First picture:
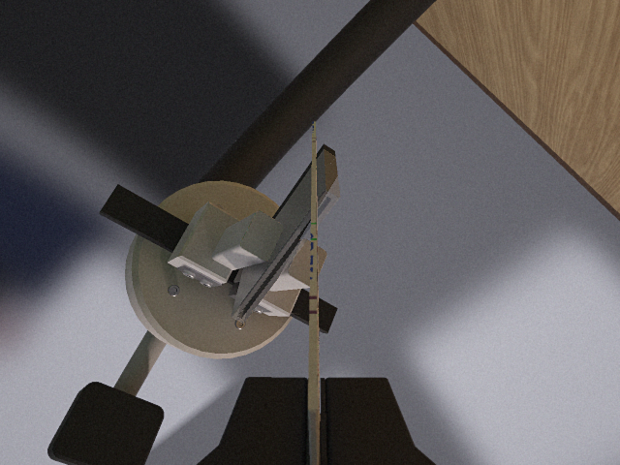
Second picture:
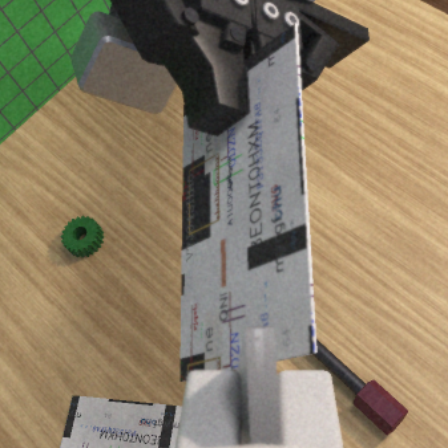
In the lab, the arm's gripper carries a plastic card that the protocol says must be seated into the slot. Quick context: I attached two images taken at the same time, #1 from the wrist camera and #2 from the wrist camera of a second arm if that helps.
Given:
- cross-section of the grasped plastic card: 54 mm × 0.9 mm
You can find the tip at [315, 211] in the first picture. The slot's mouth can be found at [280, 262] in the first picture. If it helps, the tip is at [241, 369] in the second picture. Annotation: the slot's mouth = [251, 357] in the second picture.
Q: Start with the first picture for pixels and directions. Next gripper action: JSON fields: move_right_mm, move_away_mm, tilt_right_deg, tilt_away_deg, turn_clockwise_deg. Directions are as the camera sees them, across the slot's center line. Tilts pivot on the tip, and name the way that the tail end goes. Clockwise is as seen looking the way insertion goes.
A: {"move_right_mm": -9.5, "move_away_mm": 19.7, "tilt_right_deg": 0, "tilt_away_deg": -2, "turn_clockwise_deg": 35}
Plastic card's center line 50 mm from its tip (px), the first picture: [316, 335]
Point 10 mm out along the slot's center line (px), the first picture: [278, 281]
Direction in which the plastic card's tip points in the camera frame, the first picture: [0.01, -0.53, 0.85]
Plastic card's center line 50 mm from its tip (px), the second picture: [237, 181]
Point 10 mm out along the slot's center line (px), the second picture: [248, 311]
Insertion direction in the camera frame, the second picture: [0.06, 0.91, -0.41]
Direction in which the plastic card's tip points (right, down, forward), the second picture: [0.03, 0.92, -0.38]
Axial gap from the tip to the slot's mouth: 1 mm
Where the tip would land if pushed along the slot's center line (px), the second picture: [241, 374]
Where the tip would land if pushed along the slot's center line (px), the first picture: [315, 209]

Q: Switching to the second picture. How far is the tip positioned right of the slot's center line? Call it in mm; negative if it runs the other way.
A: -2
